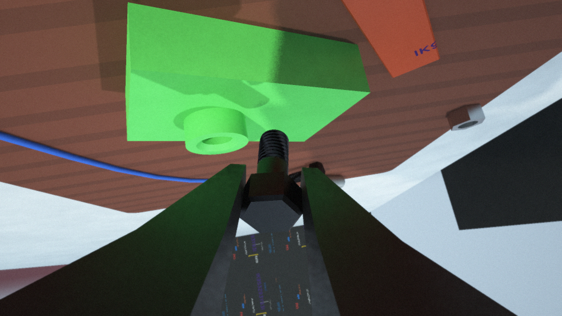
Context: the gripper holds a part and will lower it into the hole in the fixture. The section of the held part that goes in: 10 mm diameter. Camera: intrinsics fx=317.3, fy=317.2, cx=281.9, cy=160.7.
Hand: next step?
Swing the part's rear end 11 deg to the right and 31 deg away from the viewer, pivoting on its tip. Move the part 19.7 mm to the left and 7.7 mm away from the viewer. Then guide it straight in.
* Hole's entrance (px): (217, 144)
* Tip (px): (274, 140)
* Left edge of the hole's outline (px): (202, 146)
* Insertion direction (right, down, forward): [-0.17, -0.95, 0.26]
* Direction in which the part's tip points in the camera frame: [0.02, -0.68, 0.73]
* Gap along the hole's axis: 4.0 mm
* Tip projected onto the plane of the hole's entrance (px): (272, 129)
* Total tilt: 33 deg
